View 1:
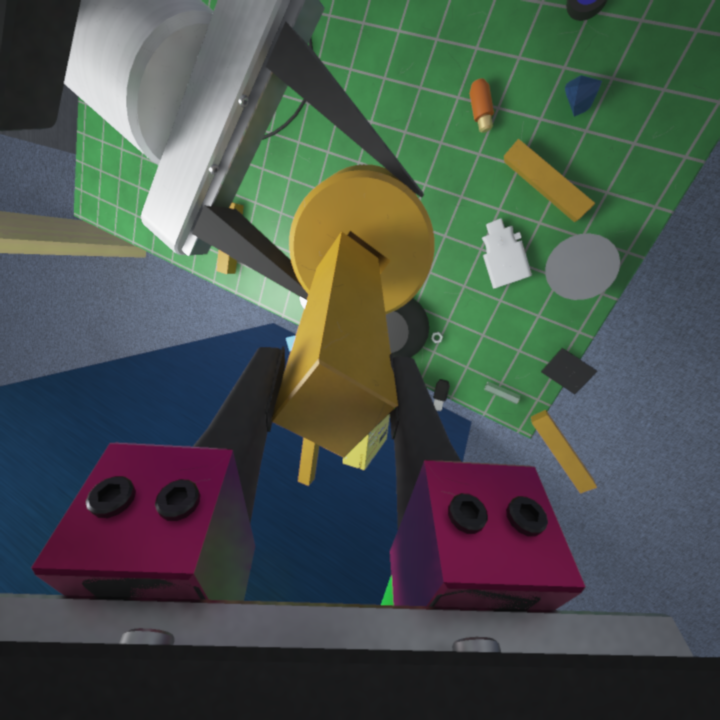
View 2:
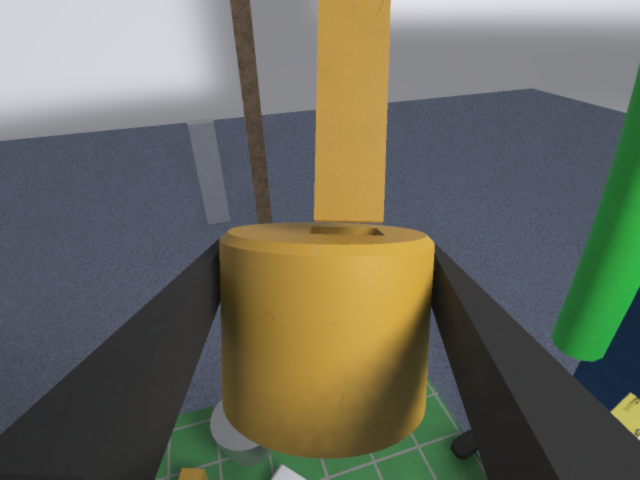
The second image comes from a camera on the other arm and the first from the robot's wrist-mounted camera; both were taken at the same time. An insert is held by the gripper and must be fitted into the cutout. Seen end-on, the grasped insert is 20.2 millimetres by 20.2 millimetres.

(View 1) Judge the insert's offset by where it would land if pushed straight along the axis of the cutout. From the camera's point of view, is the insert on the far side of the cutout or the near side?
The near side
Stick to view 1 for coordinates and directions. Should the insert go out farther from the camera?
Yes
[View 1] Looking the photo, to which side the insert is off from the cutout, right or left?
Left
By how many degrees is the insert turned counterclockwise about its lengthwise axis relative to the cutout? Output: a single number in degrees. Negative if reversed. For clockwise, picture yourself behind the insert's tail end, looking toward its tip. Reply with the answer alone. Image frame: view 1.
-0.7
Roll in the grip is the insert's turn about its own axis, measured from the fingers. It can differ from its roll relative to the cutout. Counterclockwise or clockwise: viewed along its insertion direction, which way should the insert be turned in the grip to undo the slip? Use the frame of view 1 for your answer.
It should be turned counterclockwise in the grip.
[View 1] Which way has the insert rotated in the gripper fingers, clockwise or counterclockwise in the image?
Clockwise
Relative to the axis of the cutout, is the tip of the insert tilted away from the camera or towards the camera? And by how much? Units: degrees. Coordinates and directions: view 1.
1.3° towards
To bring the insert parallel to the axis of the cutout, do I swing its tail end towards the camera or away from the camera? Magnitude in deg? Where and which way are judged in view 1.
1.3° towards
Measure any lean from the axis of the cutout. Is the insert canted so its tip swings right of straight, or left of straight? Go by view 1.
Left
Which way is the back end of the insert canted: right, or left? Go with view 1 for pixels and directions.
It's canted right.
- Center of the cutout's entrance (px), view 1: [356, 266]
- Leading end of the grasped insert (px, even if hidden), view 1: [347, 262]
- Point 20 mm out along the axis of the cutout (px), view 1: [353, 279]
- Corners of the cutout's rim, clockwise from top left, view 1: [350, 230], [390, 260], [361, 298], [322, 271]
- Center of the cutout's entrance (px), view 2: [345, 230]
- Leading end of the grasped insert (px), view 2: [347, 221]
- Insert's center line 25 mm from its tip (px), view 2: [349, 141]
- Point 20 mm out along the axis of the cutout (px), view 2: [347, 169]
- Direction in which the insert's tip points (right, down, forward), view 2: [-0.02, 1.00, 0.08]
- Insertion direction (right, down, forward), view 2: [-0.02, 0.99, 0.13]
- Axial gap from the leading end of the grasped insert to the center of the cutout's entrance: 3.4 mm
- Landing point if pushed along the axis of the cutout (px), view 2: [346, 232]
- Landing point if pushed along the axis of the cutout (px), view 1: [347, 260]
